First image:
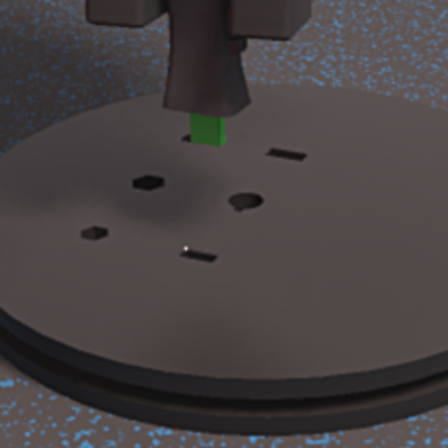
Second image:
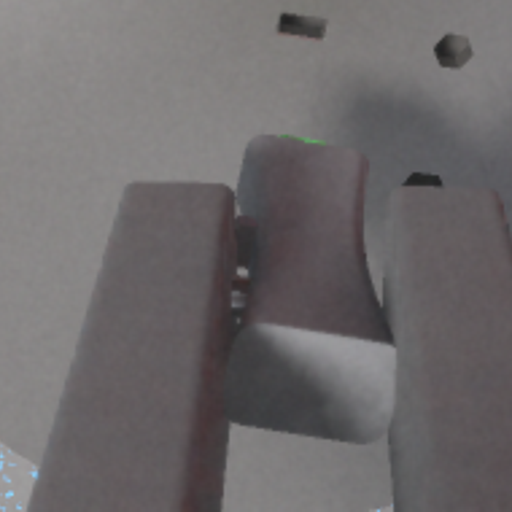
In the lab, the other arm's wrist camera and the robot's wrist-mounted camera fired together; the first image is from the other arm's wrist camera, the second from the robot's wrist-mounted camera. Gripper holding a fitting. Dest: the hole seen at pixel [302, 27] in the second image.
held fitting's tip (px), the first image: [208, 142]
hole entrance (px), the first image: [198, 254]
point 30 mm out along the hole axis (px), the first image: [191, 54]
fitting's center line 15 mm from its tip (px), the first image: [204, 38]
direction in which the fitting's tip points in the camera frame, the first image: [0.03, 0.89, 0.44]
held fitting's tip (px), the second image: [300, 146]
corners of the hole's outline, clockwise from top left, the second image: [281, 14], [327, 21], [324, 40], [277, 33]
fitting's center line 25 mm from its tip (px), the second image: [310, 347]
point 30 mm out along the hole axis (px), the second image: [306, 176]
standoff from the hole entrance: 14.8 mm
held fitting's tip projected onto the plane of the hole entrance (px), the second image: [299, 77]
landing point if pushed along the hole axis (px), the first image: [211, 234]

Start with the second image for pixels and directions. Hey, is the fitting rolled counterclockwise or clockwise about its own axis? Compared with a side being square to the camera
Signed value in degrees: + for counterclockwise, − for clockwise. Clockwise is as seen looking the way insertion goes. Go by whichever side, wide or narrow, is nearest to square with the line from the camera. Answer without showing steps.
-15

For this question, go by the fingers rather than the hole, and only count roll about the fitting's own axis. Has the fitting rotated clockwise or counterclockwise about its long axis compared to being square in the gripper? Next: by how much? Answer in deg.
clockwise, 12 degrees

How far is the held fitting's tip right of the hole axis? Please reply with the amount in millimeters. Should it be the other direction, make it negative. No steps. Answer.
-0.4

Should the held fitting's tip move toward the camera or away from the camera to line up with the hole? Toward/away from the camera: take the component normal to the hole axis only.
toward

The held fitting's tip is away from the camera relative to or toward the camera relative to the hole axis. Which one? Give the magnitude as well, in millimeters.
away, 5.9 mm

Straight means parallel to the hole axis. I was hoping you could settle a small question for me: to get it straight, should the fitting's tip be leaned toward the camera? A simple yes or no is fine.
No

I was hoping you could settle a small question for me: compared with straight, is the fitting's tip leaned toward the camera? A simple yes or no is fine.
Yes

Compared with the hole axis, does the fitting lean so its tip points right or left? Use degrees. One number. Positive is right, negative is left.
-1

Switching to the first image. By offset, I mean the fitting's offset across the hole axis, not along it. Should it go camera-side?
Yes.

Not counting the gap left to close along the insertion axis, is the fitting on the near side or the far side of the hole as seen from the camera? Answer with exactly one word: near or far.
far

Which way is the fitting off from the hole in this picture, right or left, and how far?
Right, 1.9 mm

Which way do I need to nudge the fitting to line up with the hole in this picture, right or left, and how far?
Left, 1.9 mm
